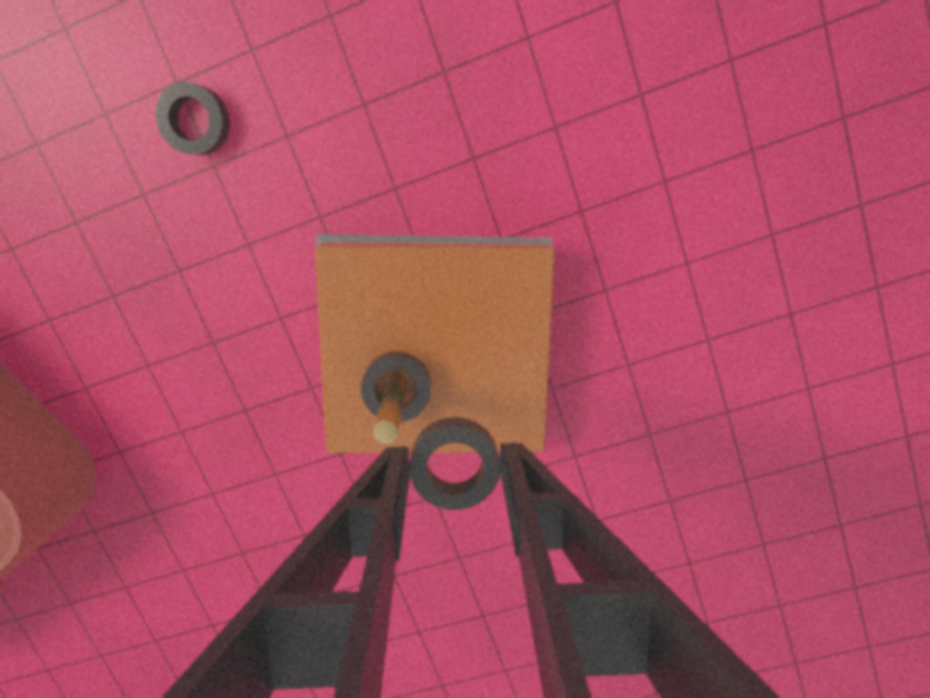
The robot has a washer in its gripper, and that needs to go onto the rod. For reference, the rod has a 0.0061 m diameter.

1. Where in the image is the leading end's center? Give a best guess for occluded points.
(454, 457)
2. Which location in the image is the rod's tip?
(385, 432)
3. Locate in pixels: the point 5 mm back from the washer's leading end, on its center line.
(454, 467)
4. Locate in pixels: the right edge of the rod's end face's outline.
(397, 433)
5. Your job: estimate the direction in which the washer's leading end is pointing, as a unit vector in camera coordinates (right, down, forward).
[-0.03, -0.27, 0.96]
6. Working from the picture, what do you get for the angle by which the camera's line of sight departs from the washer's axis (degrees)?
26°
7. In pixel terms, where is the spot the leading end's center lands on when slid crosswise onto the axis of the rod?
(382, 446)
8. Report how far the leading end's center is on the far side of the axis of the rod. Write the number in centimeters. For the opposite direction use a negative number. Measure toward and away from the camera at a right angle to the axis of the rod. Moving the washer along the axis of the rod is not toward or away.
+0.11
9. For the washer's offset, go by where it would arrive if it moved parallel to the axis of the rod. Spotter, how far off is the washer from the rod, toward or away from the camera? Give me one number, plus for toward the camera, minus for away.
-1.1 mm
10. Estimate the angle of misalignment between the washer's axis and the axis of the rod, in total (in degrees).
0°
